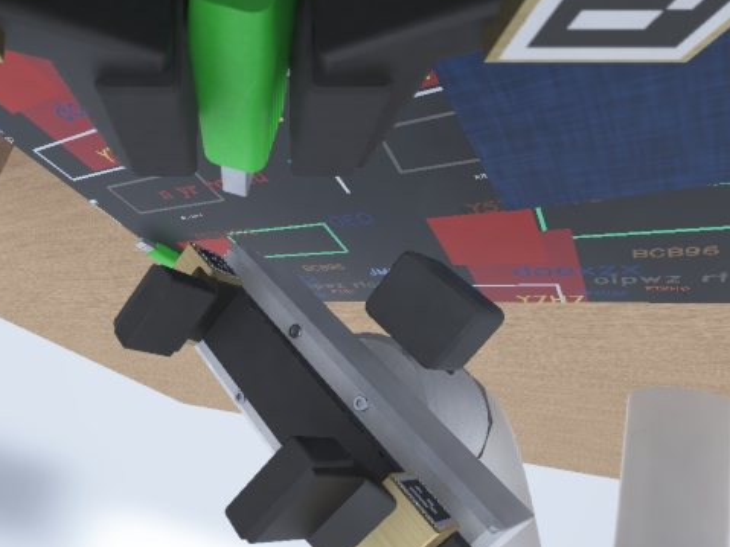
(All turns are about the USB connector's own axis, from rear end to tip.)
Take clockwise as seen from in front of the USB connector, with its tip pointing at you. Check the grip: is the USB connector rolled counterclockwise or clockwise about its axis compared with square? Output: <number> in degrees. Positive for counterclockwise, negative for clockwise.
17
